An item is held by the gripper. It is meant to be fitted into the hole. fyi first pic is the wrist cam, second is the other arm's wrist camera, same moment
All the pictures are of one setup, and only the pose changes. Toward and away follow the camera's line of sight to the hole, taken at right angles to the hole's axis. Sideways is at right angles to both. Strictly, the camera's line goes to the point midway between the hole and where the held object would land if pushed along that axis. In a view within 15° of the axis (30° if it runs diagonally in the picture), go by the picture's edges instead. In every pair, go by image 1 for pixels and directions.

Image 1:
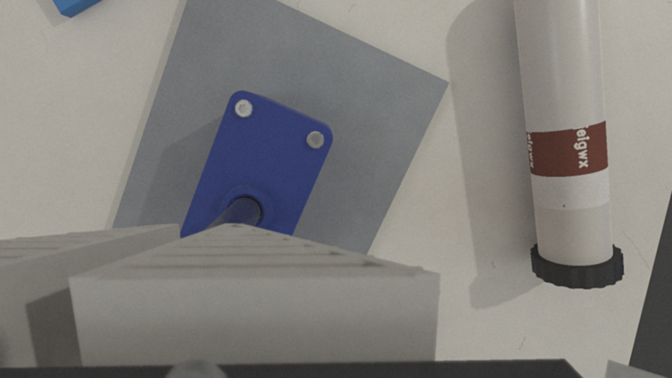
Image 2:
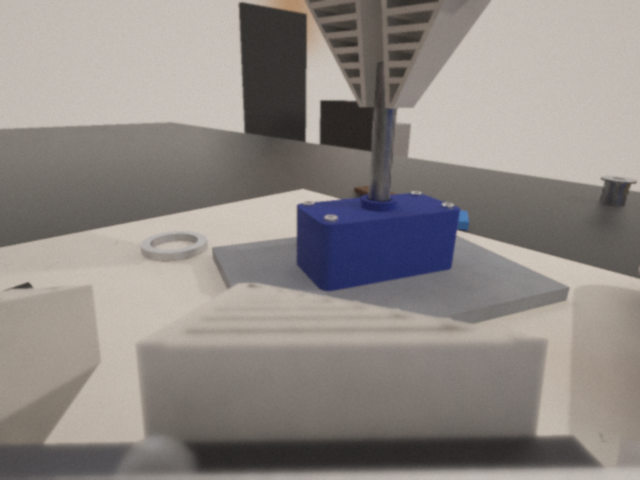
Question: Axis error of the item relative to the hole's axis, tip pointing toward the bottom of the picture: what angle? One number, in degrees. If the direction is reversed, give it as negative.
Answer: 0
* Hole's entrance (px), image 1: (245, 212)

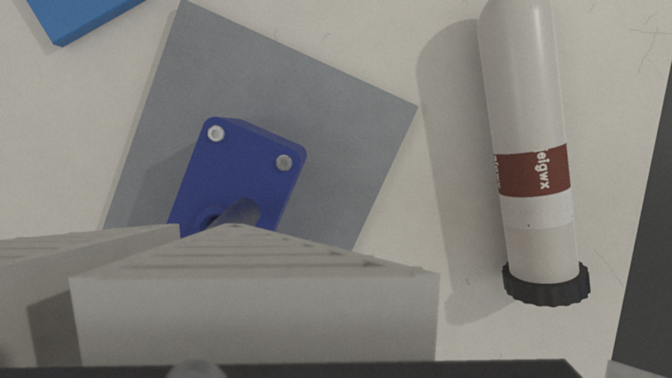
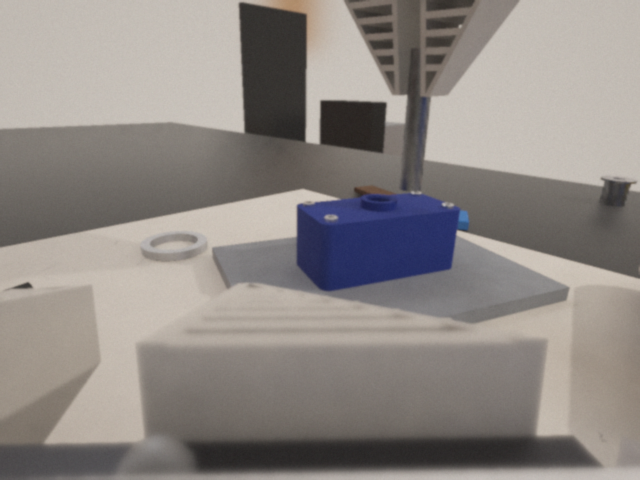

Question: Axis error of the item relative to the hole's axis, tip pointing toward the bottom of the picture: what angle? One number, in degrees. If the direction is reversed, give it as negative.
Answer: -2
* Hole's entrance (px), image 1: (217, 231)

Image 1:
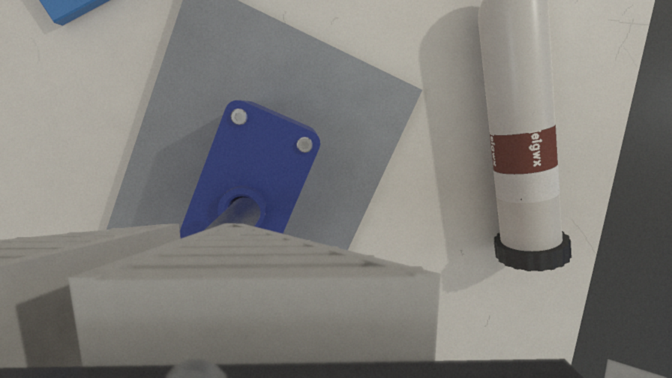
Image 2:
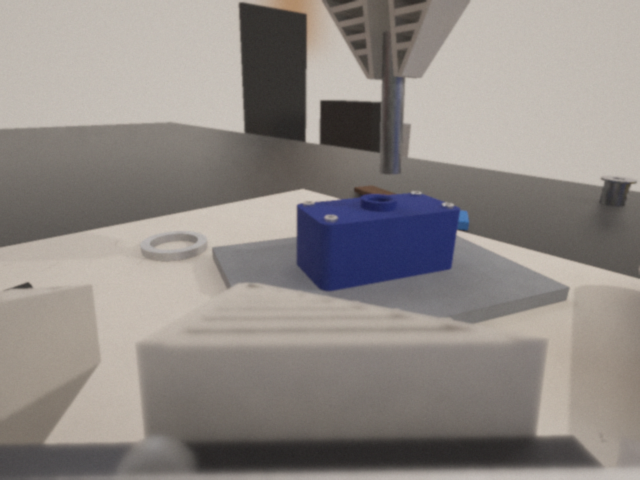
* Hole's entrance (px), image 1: (241, 210)

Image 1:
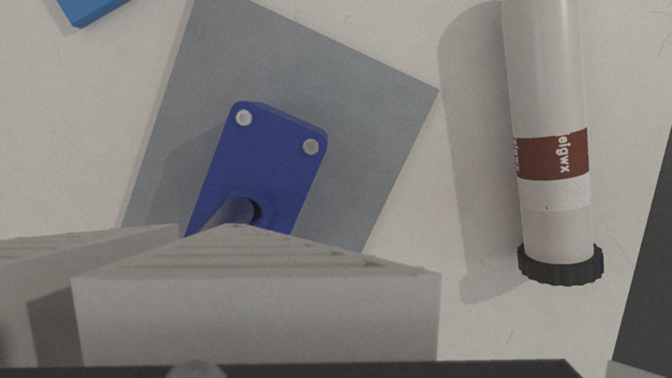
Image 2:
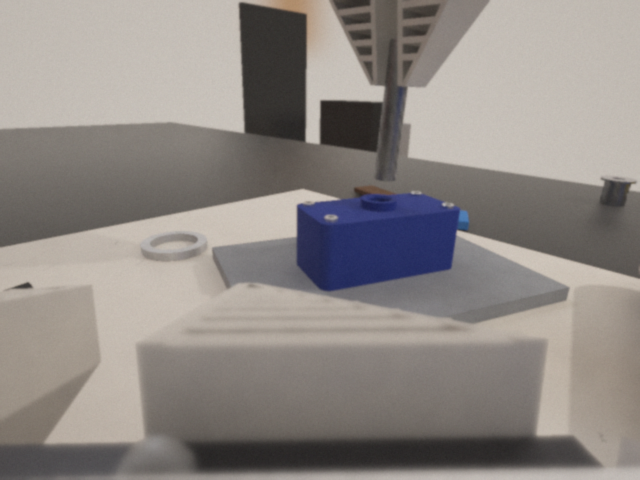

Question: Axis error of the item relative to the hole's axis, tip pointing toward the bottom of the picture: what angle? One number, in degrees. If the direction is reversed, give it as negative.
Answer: 0
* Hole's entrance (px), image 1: (245, 214)
